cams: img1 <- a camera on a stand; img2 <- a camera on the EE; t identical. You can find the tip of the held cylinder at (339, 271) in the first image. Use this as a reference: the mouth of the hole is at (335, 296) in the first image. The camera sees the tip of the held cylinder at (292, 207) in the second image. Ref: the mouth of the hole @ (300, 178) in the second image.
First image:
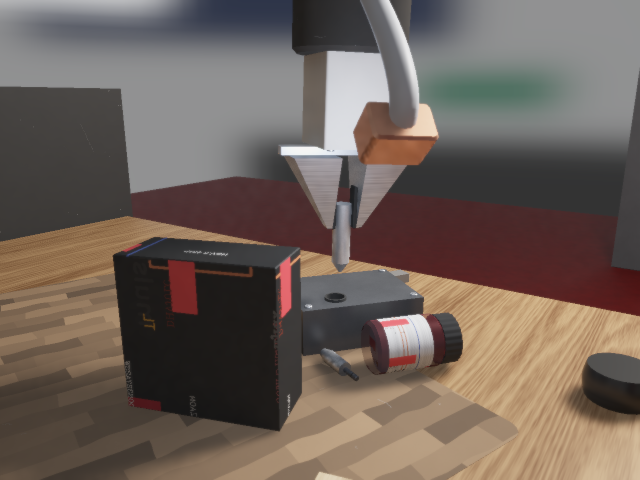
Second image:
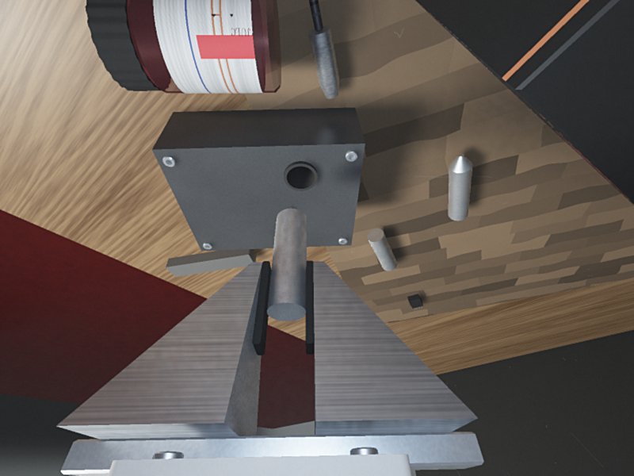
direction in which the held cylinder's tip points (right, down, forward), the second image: [-0.02, -0.74, 0.67]
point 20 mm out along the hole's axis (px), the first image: (335, 269)
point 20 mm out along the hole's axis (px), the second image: (301, 207)
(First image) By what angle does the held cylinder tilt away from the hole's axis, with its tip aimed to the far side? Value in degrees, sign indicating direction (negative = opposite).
1
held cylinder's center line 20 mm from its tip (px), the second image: (290, 242)
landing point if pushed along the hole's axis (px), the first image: (339, 295)
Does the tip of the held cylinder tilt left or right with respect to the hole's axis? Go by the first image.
left
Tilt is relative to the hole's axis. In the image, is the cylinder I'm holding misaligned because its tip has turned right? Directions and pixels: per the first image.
No
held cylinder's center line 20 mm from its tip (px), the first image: (341, 244)
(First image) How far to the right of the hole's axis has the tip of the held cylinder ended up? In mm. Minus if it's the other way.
3
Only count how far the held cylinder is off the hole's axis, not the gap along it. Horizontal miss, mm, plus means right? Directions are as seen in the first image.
3 mm
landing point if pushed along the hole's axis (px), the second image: (292, 180)
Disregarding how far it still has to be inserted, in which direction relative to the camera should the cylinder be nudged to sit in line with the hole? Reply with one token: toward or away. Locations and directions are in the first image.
toward
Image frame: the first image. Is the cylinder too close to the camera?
No.
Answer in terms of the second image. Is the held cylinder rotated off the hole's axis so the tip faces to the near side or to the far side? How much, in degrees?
far side, 1°
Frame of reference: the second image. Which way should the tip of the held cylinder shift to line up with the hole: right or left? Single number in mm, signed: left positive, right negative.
-4
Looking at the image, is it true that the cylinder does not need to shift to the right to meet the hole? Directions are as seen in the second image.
No
